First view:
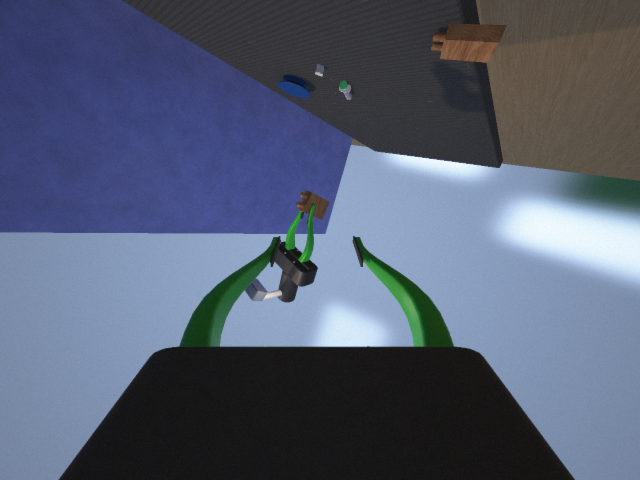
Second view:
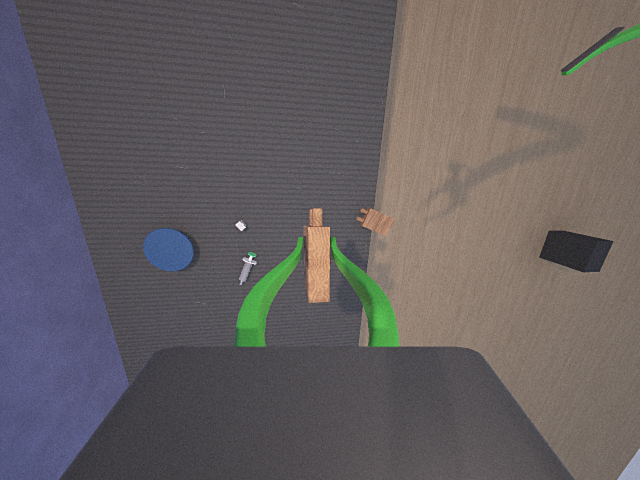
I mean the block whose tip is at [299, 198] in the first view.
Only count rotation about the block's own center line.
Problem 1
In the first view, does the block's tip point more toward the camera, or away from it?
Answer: toward
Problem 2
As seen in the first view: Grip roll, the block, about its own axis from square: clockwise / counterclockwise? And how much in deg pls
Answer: counterclockwise, 8.4 degrees
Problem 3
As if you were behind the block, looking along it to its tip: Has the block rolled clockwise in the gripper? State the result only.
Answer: yes
